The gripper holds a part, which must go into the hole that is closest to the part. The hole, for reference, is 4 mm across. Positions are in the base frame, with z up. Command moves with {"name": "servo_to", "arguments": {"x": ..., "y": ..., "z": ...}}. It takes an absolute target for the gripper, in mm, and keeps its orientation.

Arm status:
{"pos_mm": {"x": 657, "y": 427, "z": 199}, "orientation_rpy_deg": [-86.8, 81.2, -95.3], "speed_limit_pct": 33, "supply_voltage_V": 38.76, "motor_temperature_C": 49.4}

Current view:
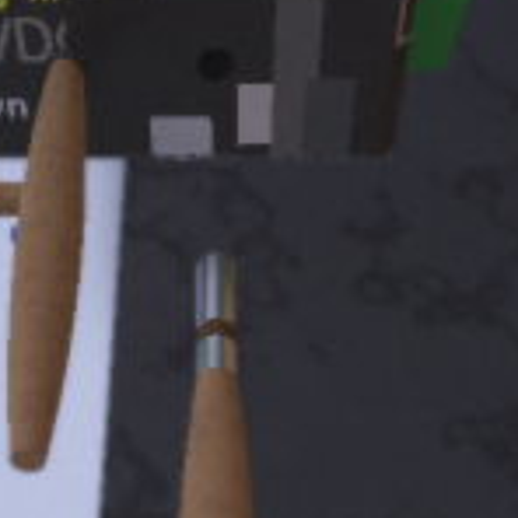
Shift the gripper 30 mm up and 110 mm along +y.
{"name": "servo_to", "arguments": {"x": 657, "y": 537, "z": 229}}
